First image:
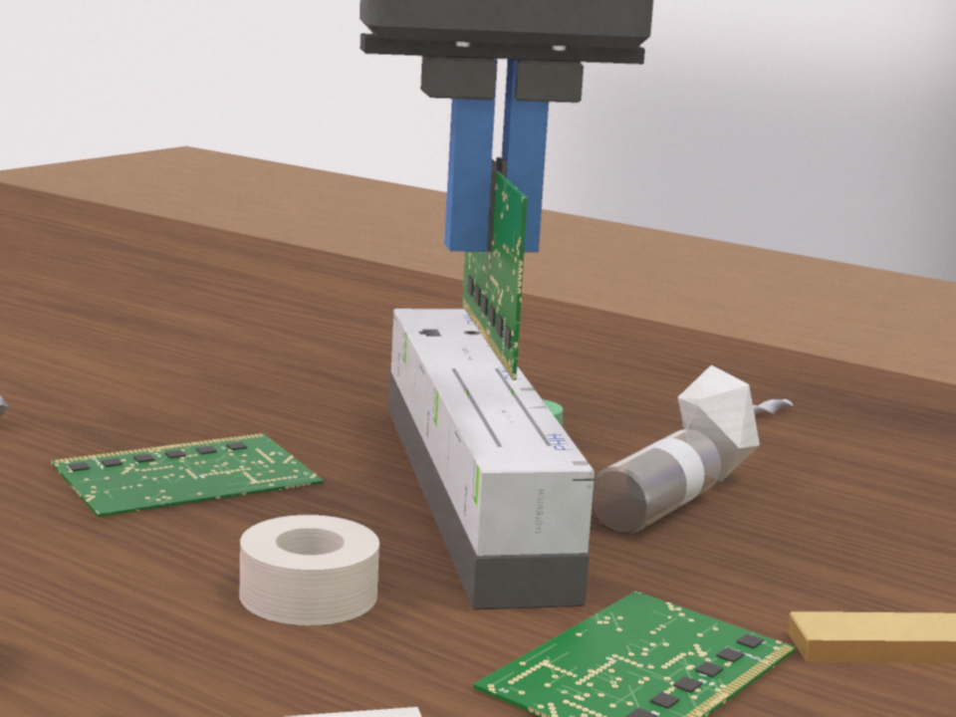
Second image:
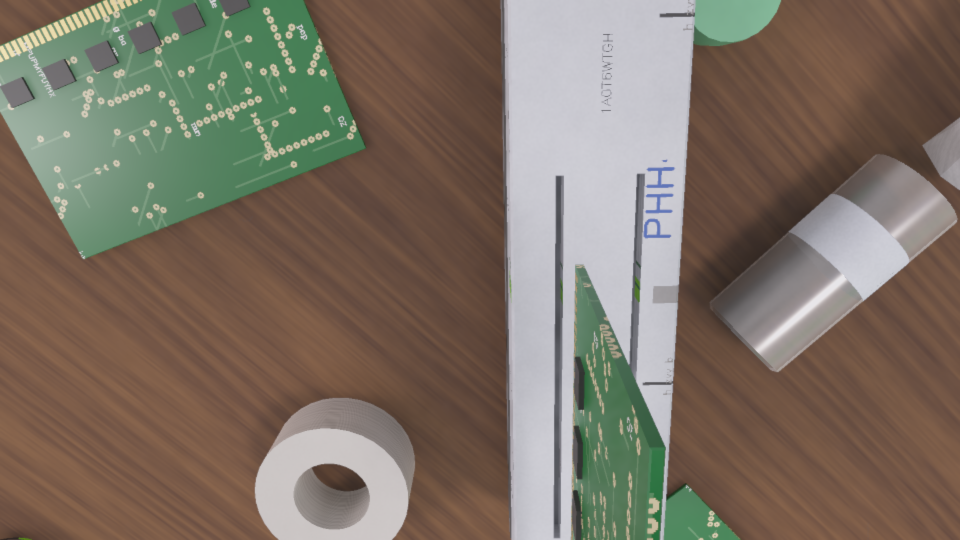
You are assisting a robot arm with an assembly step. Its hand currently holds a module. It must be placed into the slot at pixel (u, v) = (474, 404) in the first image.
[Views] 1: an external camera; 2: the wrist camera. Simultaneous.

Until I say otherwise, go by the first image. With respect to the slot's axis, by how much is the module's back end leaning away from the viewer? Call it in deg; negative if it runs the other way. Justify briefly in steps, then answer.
Leading end at (487, 340)
30 mm back along its center line: (491, 262)
If it were straight, that would be at (492, 262)
The difference has a component of 0.2 px toward the viewer
At about 0.6 px/mm, that's 0.2 / 0.6 = 0.3 mm
Its back end leans asin(0.3 / 30) = 1° that way, so its leading end points away from the viewer
=> -1
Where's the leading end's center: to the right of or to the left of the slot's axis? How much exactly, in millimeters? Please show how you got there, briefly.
Leading end at (487, 340), slot at (474, 404)
Gap along the axis ≈ 29.2 mm
Pushed straight in, it lands at (482, 414)
Its miss has a component of 8.5 px to the right
Scale that way ≈ 2.62 px/mm
Offset = 8.5 / 2.62 = 3.2 mm
=> 3.2 mm right
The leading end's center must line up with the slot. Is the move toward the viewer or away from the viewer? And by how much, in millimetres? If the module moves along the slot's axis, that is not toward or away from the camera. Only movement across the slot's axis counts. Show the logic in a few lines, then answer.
The first image: leading end at (487, 340), slot at (474, 404)
The second image: leading end at (575, 484), slot at (558, 371)
Let g be the gap along the axis, d the offset away from the first image's camera, and s the offset to the right in the first image
s ≈ 3.2 mm
In the first image it looks 24.1 mm out along the axis: 0.95 g + 0.31 d = 24.1
In the second image it looks 23.5 mm out along the axis: 0.43 g - 0.82 d + 0.38 s = 23.5
Solving: g = 29.2 mm, d = -11.8 mm
=> 11.8 mm away
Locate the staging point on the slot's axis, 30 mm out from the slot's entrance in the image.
(479, 329)
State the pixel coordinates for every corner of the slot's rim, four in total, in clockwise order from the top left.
(451, 369), (456, 369), (501, 444), (496, 444)
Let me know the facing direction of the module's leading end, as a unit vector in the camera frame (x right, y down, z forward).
[-0.05, 0.96, 0.29]
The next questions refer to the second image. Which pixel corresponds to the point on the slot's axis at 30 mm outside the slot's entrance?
(573, 434)
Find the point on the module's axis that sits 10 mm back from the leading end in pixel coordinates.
(581, 514)
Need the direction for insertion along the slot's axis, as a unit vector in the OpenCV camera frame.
[0.01, -0.28, 0.96]
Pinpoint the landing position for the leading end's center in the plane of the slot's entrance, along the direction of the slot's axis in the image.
(560, 416)
